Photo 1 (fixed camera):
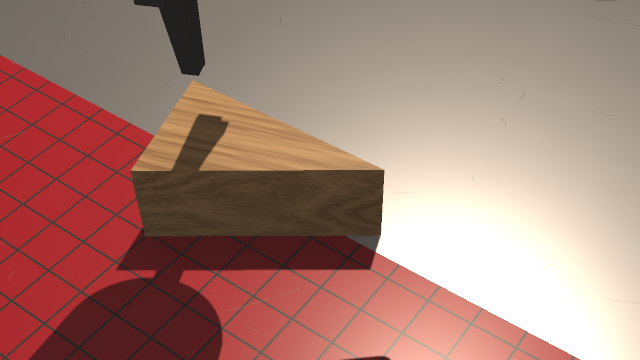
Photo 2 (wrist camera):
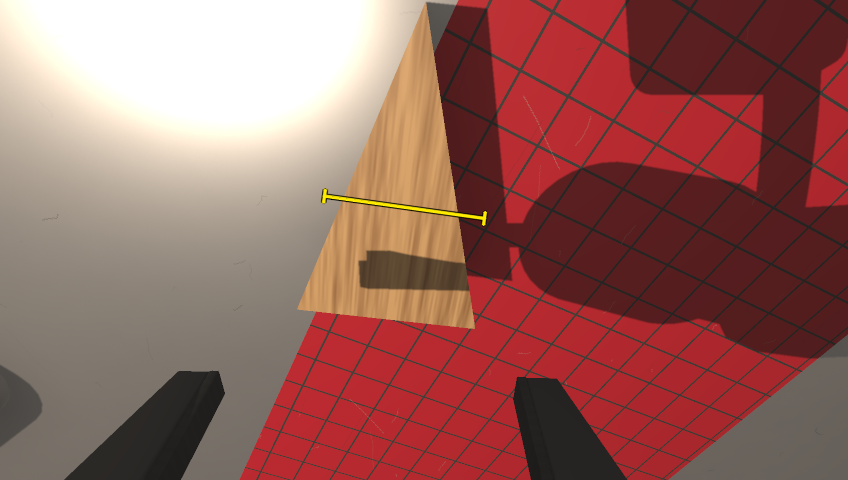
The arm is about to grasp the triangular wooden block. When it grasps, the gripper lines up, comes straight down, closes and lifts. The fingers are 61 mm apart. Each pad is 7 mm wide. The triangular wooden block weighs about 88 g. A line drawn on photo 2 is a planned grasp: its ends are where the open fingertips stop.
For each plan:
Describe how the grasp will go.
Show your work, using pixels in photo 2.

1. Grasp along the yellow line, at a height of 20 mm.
Open fingertips: (324, 196) and (484, 218)
Way in: clear.
The fingers overlap it by 22 mm from their tips.
Width at the pads: 45 mm
Once gripped, the pads press on it about 20° from head-on.
Weight: about 88 g
Center of mass: (400, 211), 2 mm horizontally from the middle of where it's gripped
The pads can hold that.
Answer: It's held firmly, and lifts cleanly.
